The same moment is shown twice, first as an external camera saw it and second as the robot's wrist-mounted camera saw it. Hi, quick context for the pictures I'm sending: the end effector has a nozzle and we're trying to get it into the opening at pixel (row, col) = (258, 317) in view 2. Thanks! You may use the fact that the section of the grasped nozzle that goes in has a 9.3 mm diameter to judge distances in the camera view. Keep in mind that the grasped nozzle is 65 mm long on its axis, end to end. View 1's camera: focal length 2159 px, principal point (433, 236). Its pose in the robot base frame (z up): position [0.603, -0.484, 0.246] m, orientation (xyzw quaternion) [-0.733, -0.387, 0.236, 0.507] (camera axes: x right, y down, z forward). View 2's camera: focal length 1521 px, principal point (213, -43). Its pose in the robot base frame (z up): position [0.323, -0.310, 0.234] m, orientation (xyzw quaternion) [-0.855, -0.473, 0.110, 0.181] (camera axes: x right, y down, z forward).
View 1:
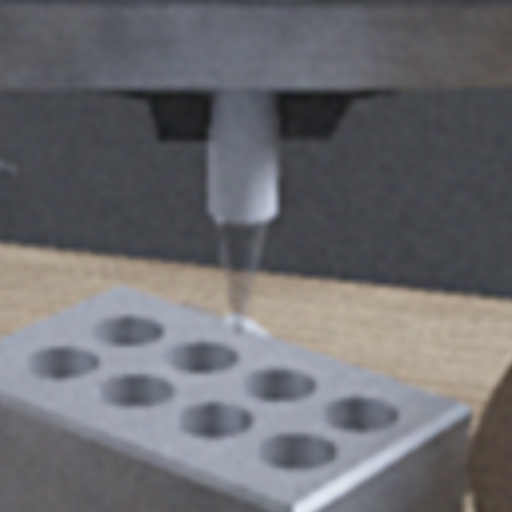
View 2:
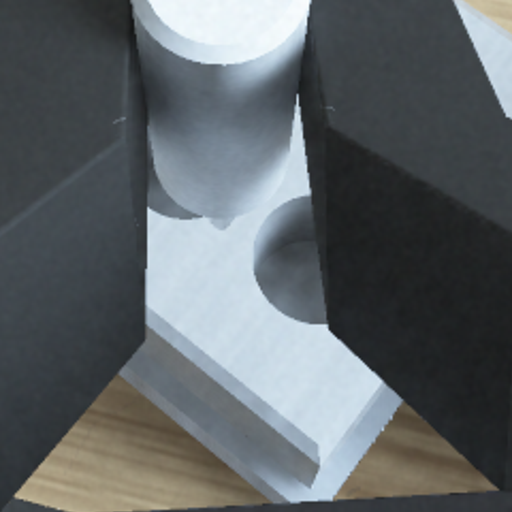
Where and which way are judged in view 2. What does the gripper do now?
Move the nozzle 11.5 mm right. Then slide it straight in.
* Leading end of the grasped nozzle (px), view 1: (238, 332)
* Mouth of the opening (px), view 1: (296, 451)
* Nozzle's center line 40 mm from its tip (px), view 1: (243, 131)
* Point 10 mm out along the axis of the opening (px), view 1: (297, 405)
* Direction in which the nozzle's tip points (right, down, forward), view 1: [-0.06, 0.93, 0.37]
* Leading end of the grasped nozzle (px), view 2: (221, 221)
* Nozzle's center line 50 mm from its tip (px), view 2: (220, 52)
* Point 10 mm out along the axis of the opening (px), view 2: (321, 238)
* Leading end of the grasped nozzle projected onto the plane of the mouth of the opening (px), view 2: (223, 276)
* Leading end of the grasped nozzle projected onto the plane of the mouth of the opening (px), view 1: (236, 456)
